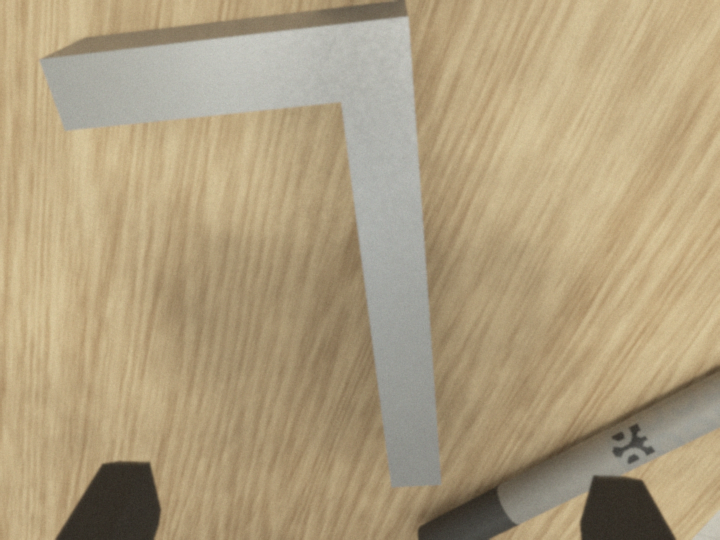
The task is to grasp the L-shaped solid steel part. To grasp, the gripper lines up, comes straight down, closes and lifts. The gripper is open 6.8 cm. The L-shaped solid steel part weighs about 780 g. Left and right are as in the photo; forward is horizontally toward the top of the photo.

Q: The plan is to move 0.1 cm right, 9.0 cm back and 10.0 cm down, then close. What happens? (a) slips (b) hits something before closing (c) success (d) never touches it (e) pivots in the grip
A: e

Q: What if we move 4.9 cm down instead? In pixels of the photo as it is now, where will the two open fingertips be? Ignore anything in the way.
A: (223, 309) and (525, 317)

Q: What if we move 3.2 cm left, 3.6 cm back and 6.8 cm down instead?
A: (141, 376) and (381, 382)

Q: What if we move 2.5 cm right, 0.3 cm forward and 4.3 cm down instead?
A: (331, 316) and (651, 324)
